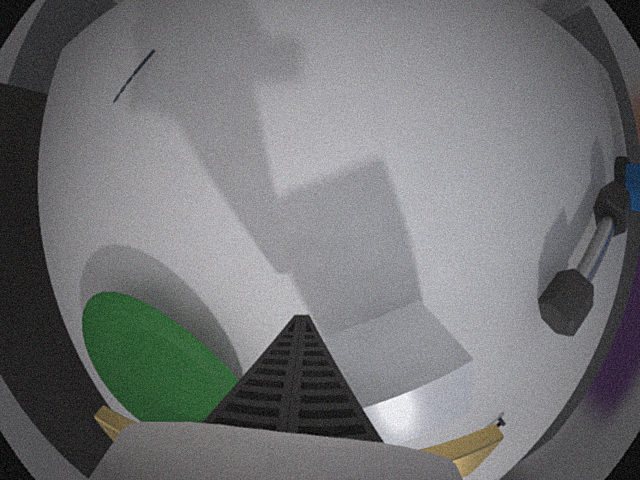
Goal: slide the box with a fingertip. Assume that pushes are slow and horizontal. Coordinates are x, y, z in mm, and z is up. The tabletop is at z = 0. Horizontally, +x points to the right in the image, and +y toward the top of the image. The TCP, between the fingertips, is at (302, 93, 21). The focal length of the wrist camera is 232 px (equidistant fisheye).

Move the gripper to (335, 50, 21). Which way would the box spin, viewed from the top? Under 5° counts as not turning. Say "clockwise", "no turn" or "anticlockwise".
anticlockwise

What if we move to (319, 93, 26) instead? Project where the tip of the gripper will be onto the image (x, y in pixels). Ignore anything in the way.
(335, 328)

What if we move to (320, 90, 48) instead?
(340, 358)
